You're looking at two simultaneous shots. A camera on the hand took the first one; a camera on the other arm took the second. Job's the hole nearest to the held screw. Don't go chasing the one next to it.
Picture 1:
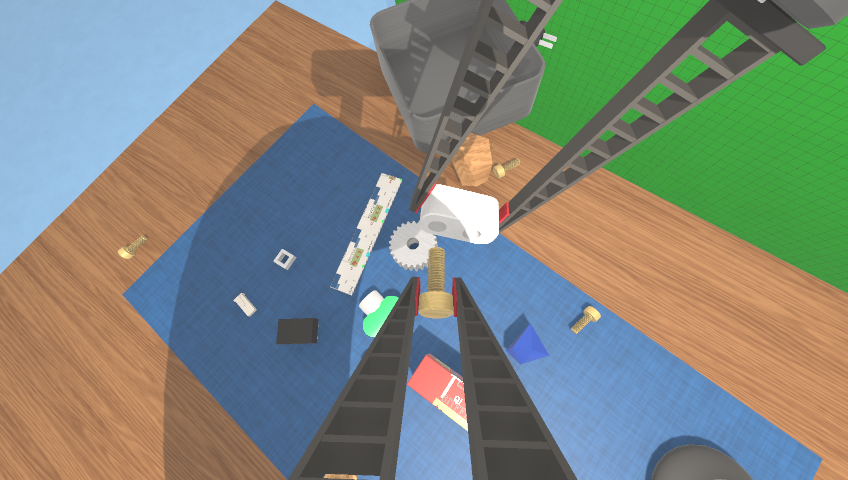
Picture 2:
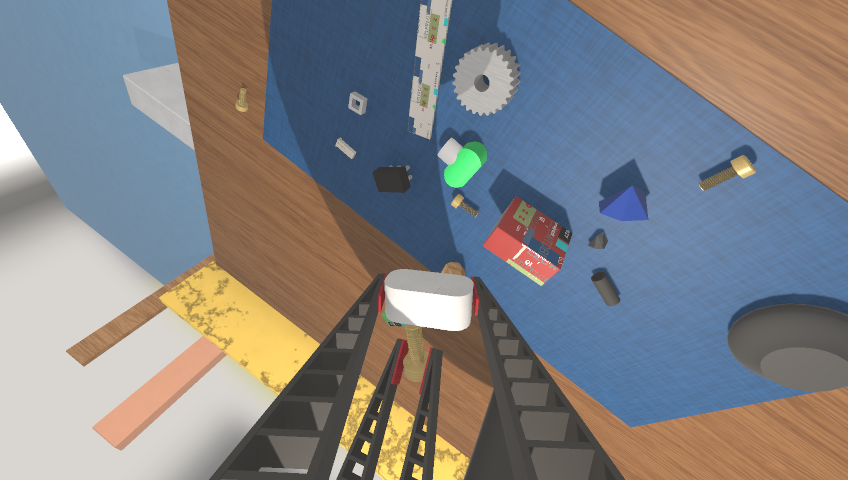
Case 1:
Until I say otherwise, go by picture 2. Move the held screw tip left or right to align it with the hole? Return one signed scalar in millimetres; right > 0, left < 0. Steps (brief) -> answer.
Tip at [413, 324], hole at [406, 311]
Gap along the axis ≈ 10.3 mm
Pushed straight in, it lands at [412, 306]
Its miss has a component of 6.5 px right
Scale that way ≈ 2.13 px/mm
Offset = 6.5 / 2.13 = 3.1 mm
=> -3.1
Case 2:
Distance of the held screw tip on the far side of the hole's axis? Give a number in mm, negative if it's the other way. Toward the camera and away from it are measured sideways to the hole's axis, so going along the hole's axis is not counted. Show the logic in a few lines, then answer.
Picture 2: tip at [413, 324], hole at [406, 311]
Picture 1: tip at [436, 250], hole at [437, 226]
Let g be the gap along the axis, d the offset away from picture 2's camera, and s the offset to the right in picture 2
s ≈ 3.0 mm
In picture 2 it looks 6.2 mm out along the axis: 0.82 g - 0.58 d + 0.01 s = 6.2
In picture 1 it looks 11.3 mm out along the axis: 0.83 g + 0.49 d + 0.25 s = 11.3
Solving: g = 10.4 mm, d = 4.0 mm
=> 4.0
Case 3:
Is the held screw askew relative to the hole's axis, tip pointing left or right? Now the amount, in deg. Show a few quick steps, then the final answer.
Tip at [413, 324]
30 mm back along its center line: [419, 370]
If it were straight, that would be at [413, 371]
The difference has a component of 5.5 px right
At about 1.92 px/mm, that's 5.5 / 1.92 = 2.9 mm
Its rear end leans asin(2.9 / 30) = 6° that way, so its tip points left
=> Left, 6°
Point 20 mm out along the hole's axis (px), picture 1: [433, 263]
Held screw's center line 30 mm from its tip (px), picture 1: [435, 312]
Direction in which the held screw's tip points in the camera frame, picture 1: [0.03, -0.88, 0.47]
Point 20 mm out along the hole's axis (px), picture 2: [407, 345]
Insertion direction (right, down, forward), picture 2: [0.00, -0.92, -0.40]
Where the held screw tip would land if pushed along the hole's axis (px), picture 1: [438, 232]
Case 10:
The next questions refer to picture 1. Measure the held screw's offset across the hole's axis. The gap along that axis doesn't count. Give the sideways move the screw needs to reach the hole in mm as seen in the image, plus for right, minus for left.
-0.9 mm
